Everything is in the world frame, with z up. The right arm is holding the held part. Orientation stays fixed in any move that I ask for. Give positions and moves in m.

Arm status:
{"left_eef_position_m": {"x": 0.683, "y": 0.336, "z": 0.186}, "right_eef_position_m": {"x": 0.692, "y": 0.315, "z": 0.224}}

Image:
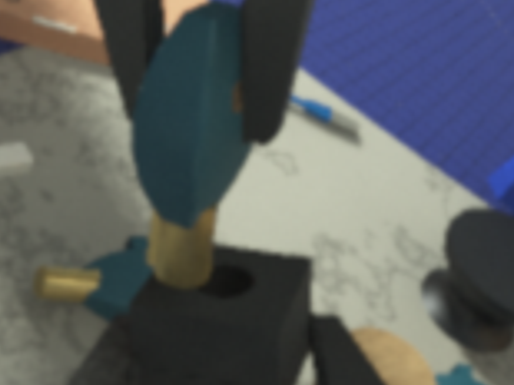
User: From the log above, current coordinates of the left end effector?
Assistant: {"x": 0.683, "y": 0.336, "z": 0.186}

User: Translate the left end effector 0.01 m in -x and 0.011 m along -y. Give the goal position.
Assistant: {"x": 0.673, "y": 0.325, "z": 0.186}
